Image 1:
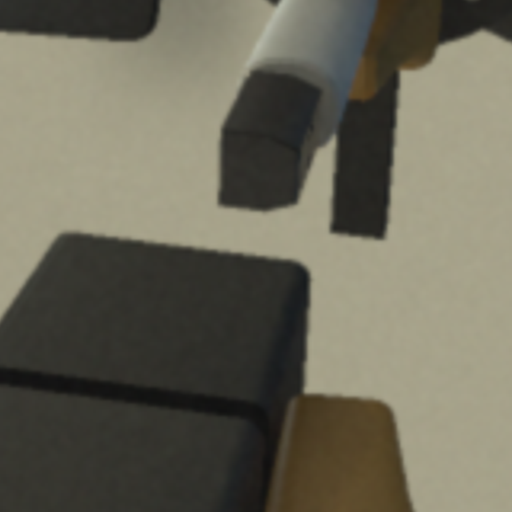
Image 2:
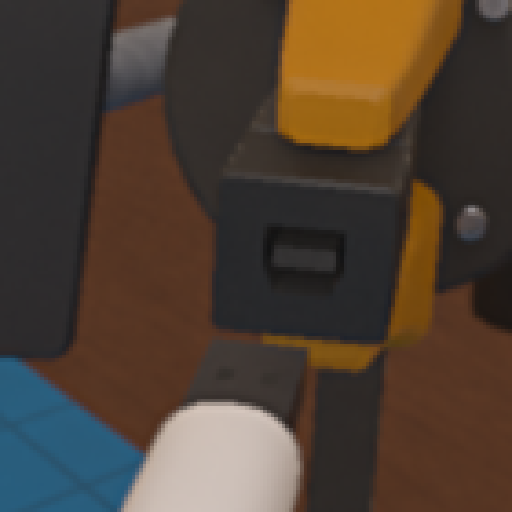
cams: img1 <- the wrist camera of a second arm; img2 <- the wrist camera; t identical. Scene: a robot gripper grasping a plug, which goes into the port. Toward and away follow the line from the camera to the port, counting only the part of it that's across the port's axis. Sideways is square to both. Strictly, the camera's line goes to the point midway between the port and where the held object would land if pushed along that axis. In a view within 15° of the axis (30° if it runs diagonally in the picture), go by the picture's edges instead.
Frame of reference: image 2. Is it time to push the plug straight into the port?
Yes. It's lined up and straight, so guide it straight in.
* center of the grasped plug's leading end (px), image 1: (258,174)
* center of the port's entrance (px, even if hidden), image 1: (180,355)
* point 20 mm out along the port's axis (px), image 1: (249,194)
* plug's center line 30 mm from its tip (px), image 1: (318,33)
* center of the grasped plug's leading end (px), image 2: (259,380)
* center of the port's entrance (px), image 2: (303,262)
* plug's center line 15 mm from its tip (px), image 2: (219,487)
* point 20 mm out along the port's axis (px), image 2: (266,361)
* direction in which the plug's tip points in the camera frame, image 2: [0.03, -0.28, 0.96]
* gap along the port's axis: 23 mm
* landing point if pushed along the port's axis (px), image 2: (303,262)
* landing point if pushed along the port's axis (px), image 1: (180,355)
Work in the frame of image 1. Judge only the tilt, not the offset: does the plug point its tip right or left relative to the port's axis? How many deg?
0 degrees
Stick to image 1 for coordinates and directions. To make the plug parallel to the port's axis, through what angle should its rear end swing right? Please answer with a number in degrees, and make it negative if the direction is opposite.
0
